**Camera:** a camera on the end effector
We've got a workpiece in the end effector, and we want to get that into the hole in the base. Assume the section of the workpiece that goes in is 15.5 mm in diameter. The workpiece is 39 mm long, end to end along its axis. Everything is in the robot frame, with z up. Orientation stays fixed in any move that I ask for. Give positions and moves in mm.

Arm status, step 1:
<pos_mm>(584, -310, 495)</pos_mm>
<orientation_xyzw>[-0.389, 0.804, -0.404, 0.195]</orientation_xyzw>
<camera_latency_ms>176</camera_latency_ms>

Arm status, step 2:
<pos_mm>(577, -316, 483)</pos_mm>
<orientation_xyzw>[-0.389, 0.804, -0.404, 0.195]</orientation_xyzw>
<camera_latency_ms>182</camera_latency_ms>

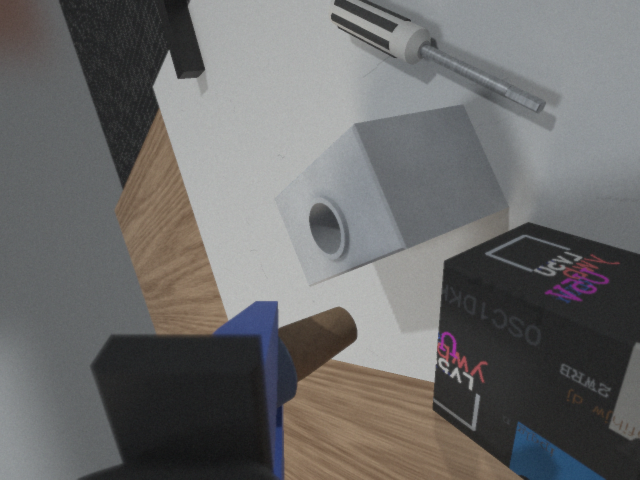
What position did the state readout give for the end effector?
(577, -316, 483)
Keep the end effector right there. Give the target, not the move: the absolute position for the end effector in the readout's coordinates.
(577, -316, 483)
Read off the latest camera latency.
182 ms
